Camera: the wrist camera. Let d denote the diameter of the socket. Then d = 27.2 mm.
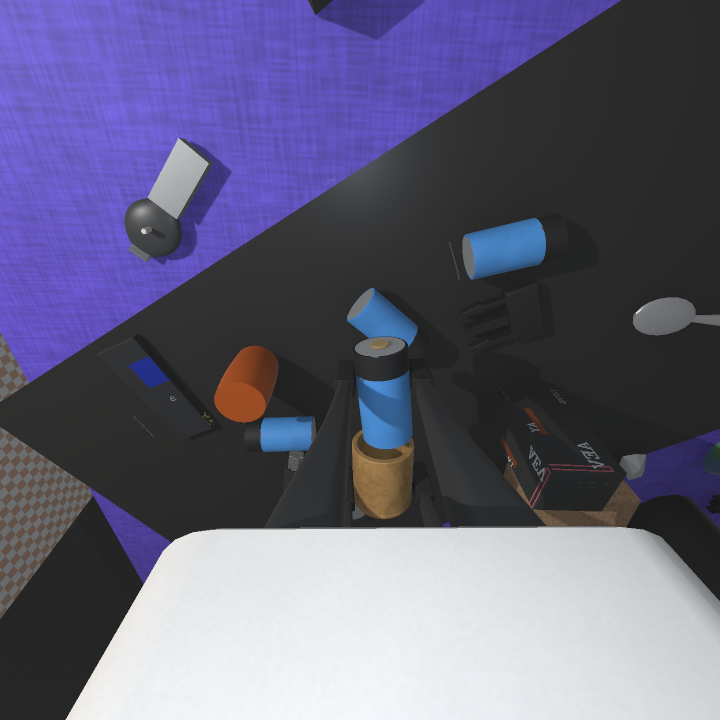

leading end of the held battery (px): (387, 433)
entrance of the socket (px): (382, 442)
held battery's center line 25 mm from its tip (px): (384, 392)
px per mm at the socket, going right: 1.9
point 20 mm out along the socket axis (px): (383, 410)
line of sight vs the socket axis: 52 degrees
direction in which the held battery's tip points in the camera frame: [0.11, 0.91, 0.40]
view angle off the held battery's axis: 54 degrees
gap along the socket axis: 5 mm

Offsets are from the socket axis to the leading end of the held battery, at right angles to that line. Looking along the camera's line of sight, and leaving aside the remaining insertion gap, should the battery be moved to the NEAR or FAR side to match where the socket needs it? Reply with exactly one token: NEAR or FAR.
NEAR

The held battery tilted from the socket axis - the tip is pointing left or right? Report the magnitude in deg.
5 degrees right
